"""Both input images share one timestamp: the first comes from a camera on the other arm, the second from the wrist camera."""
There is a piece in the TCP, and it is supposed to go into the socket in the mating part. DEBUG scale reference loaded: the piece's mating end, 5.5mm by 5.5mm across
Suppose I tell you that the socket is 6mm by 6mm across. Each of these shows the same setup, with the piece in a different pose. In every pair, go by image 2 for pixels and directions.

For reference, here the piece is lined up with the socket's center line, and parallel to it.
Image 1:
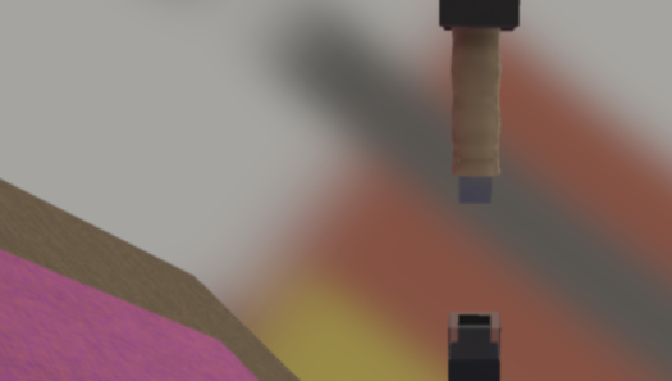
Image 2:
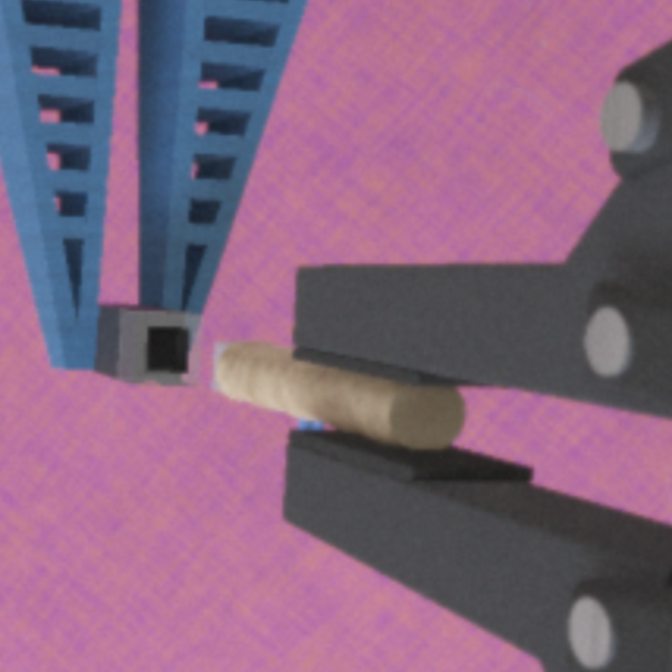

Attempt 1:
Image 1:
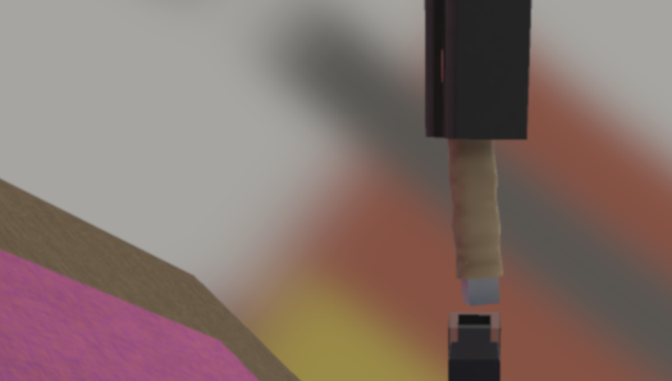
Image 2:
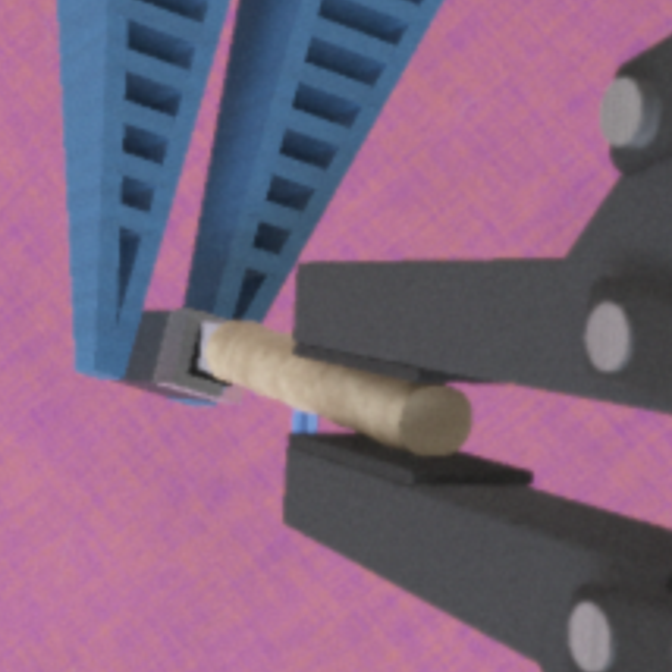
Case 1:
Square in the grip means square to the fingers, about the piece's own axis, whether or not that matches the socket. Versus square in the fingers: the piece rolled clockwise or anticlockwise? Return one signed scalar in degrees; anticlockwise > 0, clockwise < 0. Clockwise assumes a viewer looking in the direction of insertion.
0
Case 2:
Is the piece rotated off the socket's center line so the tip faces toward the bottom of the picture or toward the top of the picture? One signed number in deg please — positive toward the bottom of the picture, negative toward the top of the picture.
-8
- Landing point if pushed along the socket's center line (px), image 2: [209, 344]

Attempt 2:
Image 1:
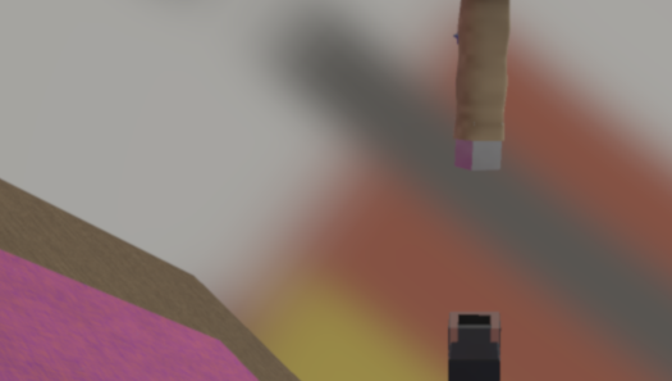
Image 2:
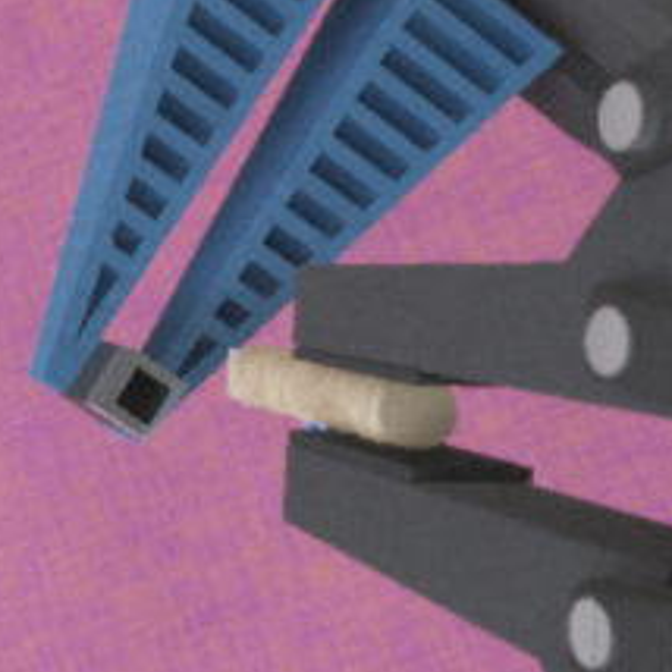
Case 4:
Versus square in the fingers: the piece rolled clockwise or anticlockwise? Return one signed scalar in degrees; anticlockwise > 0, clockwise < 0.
1
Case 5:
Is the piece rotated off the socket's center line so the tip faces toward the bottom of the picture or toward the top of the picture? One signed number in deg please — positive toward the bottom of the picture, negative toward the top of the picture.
0
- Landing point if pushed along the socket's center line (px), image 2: [167, 352]

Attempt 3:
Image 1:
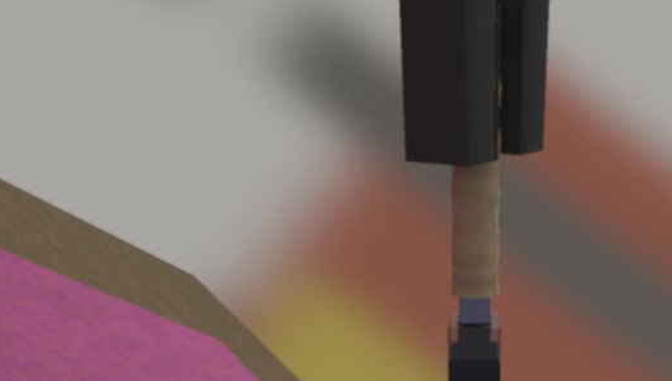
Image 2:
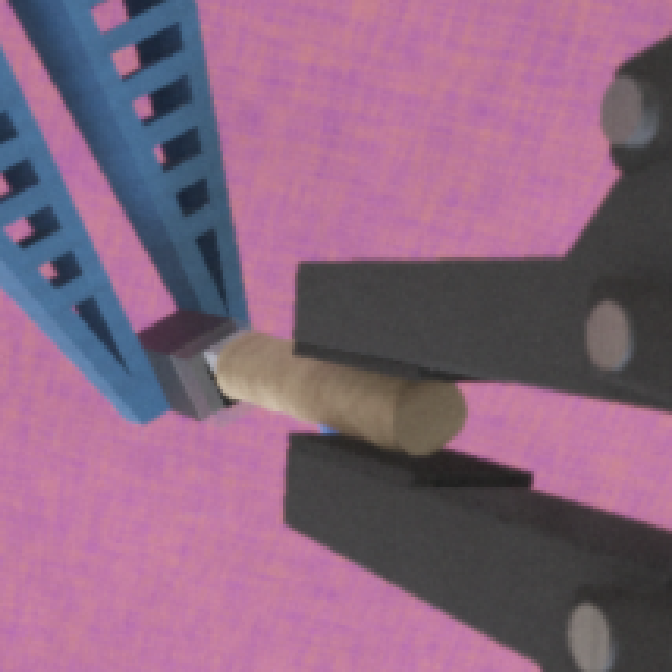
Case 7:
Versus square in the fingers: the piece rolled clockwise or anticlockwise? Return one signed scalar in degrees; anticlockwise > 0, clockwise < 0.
30
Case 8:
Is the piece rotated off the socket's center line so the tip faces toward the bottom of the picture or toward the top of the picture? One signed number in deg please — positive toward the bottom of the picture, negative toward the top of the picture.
-1
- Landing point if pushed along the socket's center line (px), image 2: [229, 359]

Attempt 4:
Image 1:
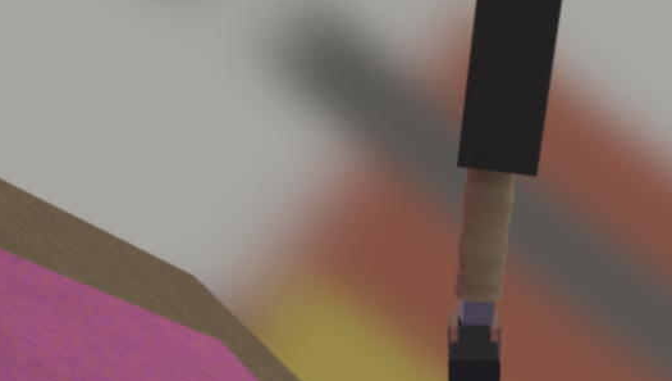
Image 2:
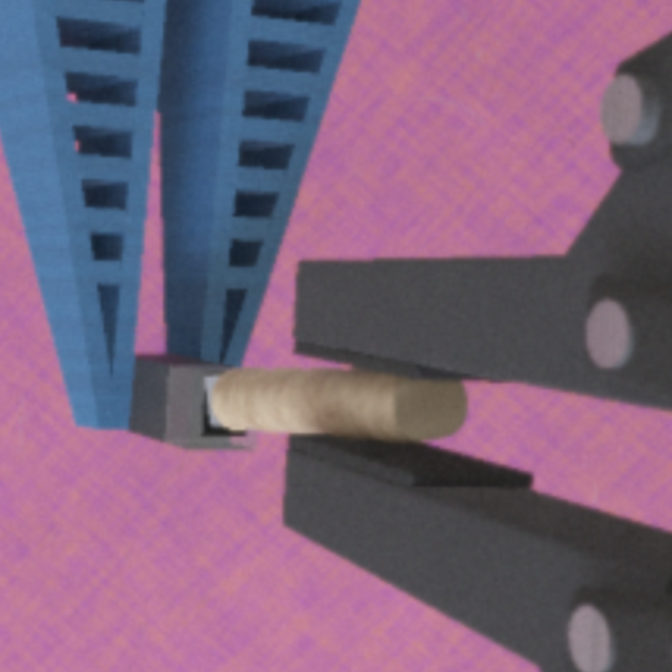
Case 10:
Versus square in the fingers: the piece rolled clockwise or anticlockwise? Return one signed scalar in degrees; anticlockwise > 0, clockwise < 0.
9
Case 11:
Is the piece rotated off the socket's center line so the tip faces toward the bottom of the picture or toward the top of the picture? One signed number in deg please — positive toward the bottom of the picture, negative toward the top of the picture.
5
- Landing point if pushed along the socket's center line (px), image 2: [225, 396]
